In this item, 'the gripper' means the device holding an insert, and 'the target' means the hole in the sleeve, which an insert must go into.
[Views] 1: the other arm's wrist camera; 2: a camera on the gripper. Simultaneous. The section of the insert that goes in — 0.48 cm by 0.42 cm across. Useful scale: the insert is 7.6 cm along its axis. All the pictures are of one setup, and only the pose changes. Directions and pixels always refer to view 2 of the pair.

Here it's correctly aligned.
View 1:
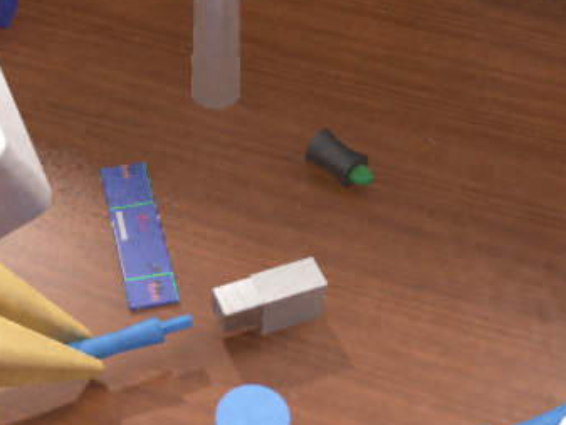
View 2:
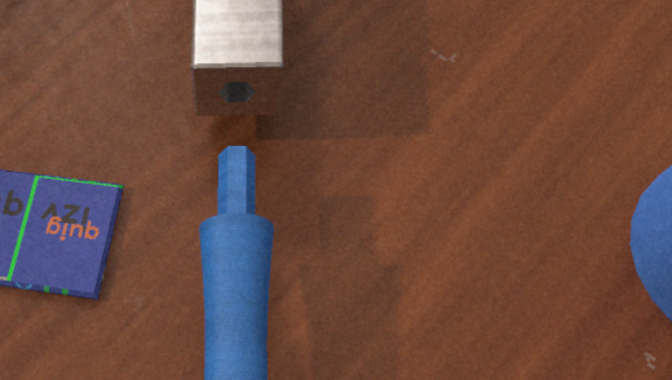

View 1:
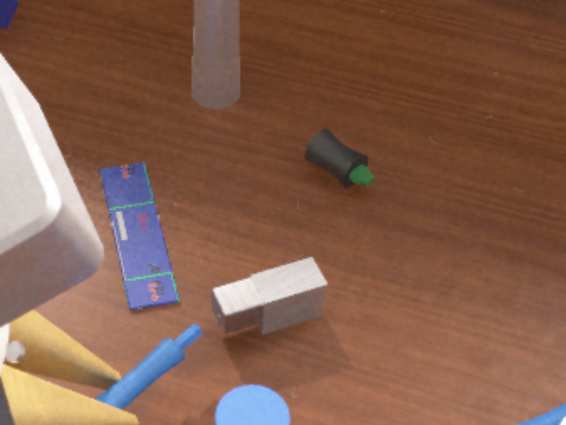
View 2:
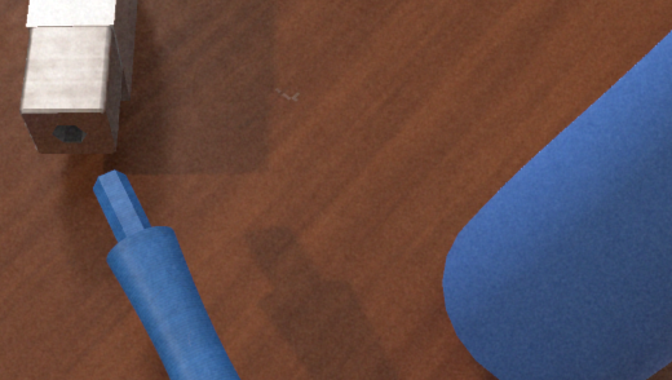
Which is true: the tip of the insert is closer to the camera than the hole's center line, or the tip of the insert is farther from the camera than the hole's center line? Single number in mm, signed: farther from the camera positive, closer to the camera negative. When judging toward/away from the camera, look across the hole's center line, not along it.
-5.8

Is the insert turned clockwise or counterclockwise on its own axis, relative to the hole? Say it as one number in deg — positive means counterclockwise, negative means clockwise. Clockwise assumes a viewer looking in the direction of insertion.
0

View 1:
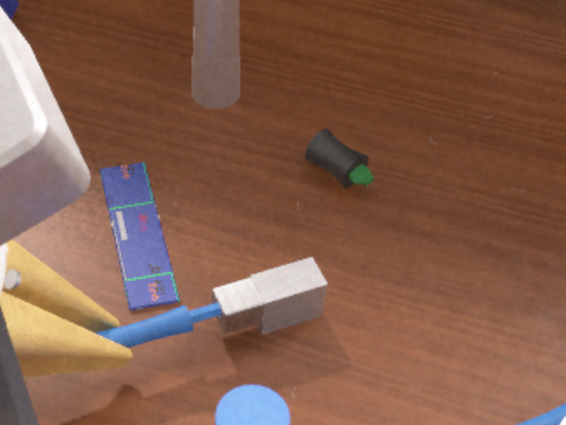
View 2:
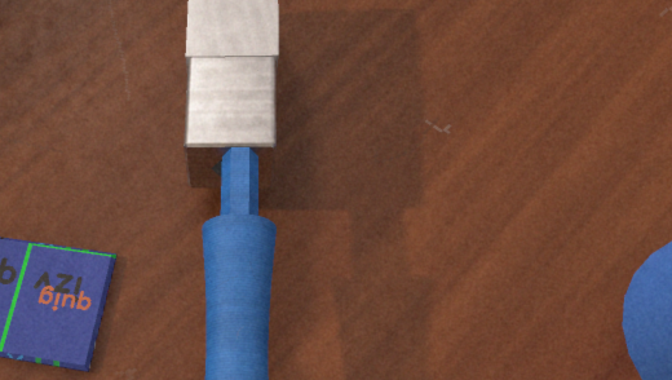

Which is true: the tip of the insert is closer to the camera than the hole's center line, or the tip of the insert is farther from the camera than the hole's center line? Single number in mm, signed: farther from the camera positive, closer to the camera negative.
-3.5

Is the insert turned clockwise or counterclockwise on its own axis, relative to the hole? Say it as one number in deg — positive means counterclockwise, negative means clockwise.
0

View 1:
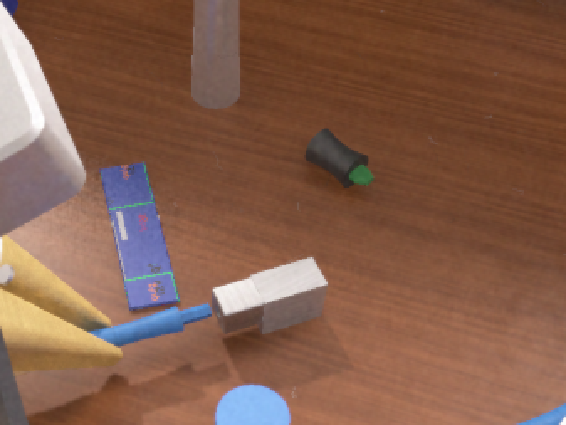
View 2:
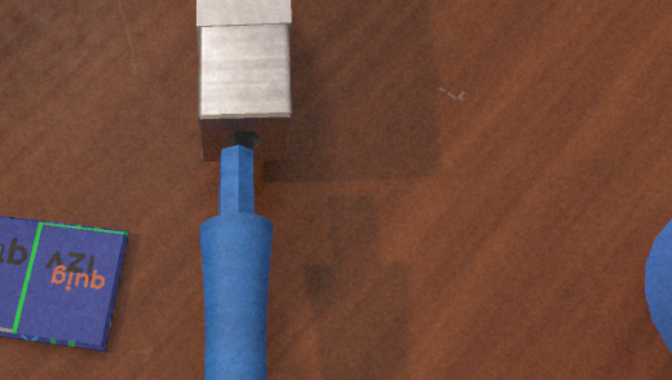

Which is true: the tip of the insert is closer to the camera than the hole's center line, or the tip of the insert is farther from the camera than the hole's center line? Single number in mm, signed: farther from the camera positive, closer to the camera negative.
-0.8

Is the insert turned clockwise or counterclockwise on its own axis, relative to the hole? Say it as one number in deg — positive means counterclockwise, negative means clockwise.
23

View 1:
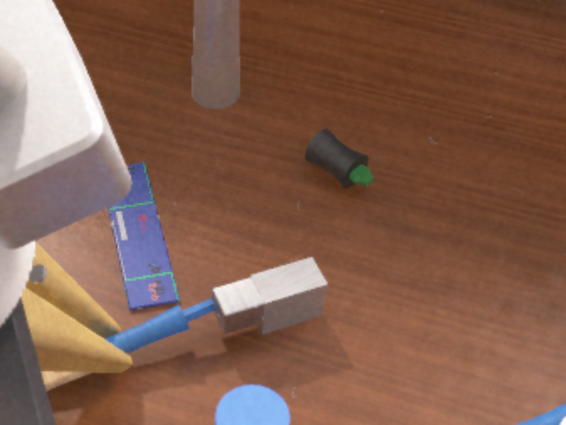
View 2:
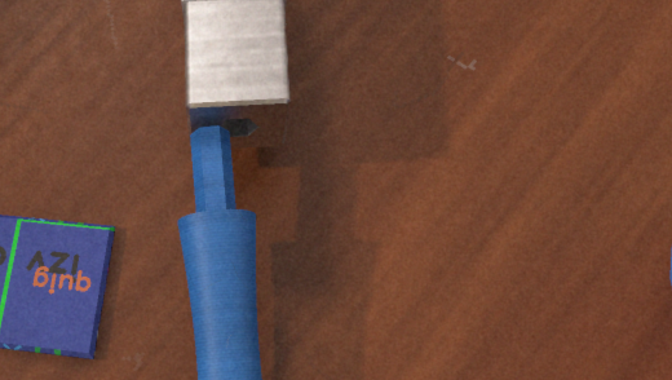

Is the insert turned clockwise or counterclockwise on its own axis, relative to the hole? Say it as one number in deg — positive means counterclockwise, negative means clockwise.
0

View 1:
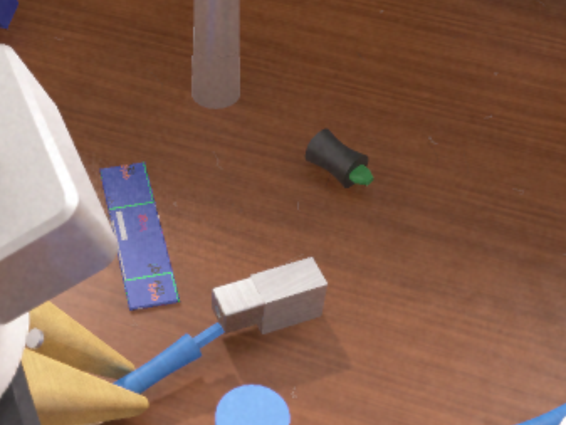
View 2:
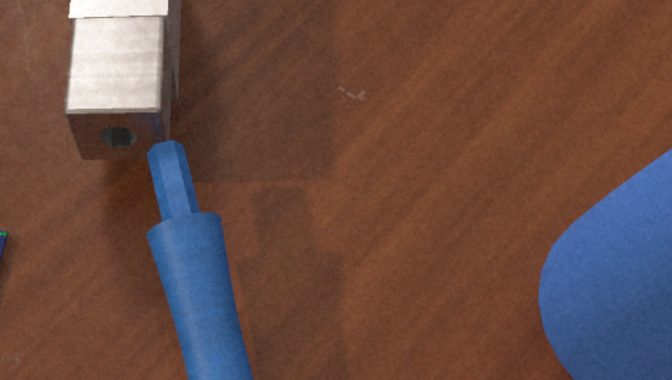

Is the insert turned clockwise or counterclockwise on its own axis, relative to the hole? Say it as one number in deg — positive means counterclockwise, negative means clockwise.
0
